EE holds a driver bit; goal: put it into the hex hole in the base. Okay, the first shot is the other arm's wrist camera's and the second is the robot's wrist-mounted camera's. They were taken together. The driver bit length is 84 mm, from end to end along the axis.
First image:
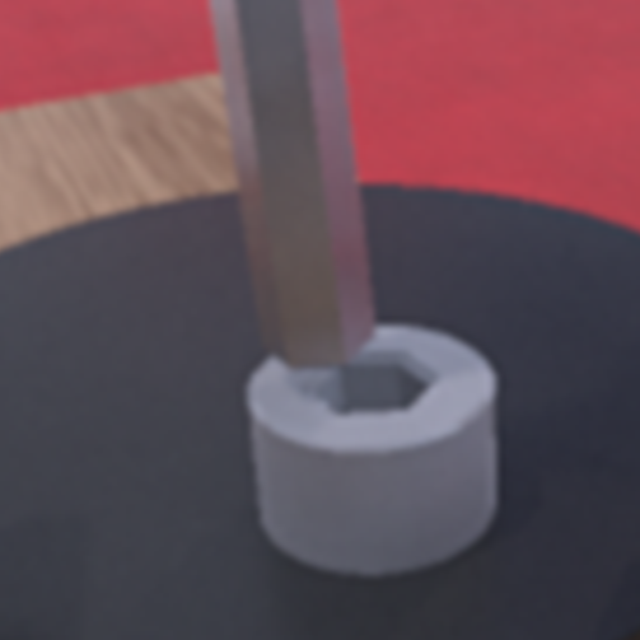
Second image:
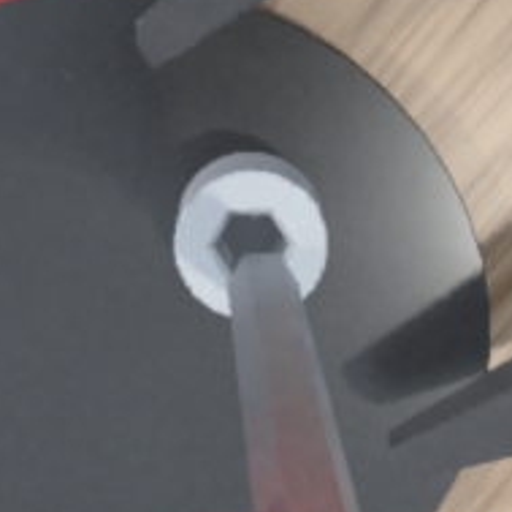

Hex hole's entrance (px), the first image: (370, 381)
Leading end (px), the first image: (319, 347)
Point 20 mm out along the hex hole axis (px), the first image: (358, 156)
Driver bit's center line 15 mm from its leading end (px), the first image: (297, 181)
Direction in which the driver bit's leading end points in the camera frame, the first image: [0.12, 0.92, 0.36]
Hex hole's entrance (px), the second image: (251, 247)
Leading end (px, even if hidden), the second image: (262, 282)
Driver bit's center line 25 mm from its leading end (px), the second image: (276, 354)
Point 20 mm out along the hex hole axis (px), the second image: (254, 293)
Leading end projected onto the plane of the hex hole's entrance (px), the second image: (261, 275)
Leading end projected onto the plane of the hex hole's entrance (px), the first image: (322, 379)

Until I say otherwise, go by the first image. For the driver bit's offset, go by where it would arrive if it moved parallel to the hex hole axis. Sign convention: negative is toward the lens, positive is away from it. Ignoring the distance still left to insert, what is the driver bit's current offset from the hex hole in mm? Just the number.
1

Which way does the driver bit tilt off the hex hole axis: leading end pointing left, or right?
Right

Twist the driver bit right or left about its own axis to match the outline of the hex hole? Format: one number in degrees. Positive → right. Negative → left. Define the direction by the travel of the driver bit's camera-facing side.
2
